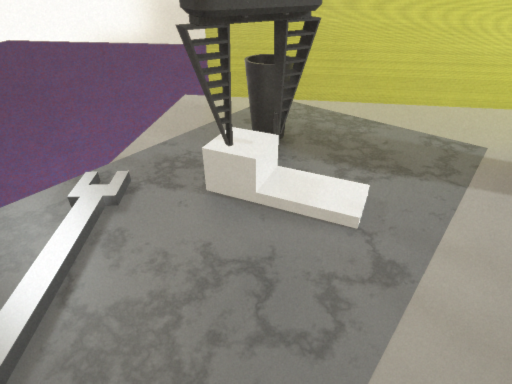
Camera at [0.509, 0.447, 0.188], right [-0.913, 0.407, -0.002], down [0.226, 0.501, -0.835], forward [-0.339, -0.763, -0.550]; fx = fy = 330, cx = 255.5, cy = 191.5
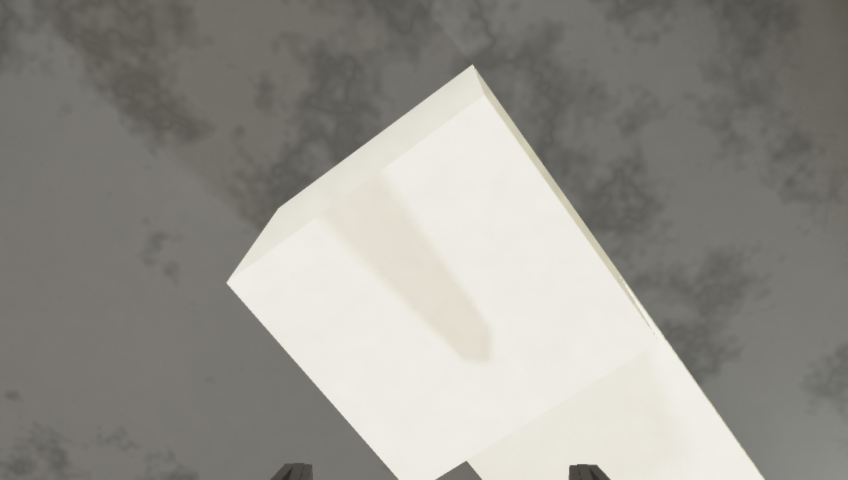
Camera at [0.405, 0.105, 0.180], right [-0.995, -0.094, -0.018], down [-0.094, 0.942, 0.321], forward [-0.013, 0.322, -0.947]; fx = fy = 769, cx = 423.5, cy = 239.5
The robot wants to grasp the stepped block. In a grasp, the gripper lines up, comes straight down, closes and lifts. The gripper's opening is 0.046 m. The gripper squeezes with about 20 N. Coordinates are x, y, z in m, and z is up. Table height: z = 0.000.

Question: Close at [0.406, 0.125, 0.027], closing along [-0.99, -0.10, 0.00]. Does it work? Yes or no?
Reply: No
